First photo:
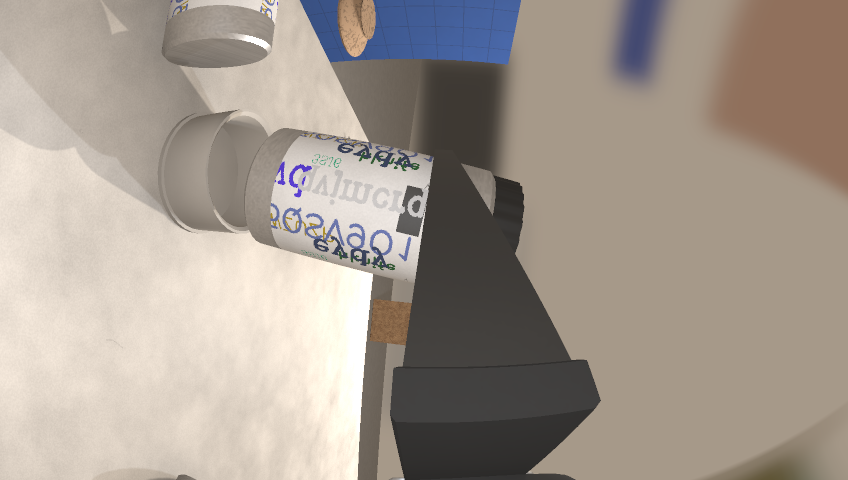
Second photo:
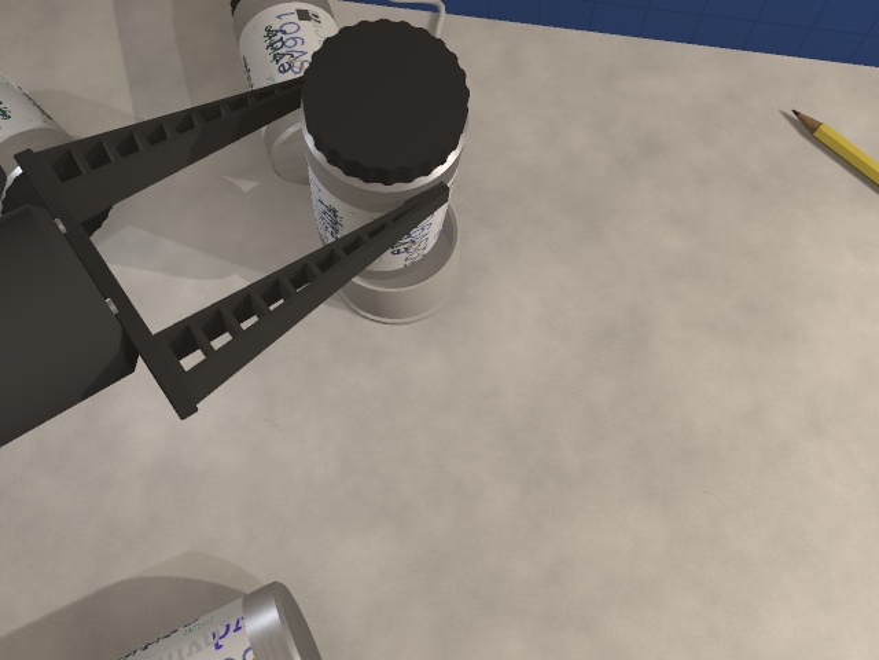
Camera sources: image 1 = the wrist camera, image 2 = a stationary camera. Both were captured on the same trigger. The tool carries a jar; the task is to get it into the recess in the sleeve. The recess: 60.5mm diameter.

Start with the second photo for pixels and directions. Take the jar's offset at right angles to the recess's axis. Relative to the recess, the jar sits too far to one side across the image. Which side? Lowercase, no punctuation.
left

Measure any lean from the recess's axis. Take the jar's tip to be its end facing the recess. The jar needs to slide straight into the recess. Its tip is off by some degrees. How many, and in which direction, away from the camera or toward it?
10 degrees, away from the camera.

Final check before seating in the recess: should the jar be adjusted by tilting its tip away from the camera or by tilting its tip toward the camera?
It should be adjusted by tilting its tip 10° toward the camera.

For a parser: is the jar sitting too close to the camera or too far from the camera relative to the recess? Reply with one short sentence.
It is too close to the camera.

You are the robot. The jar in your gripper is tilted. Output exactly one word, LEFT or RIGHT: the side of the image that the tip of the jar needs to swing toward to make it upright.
RIGHT

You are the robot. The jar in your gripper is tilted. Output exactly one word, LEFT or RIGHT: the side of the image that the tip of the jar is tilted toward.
LEFT
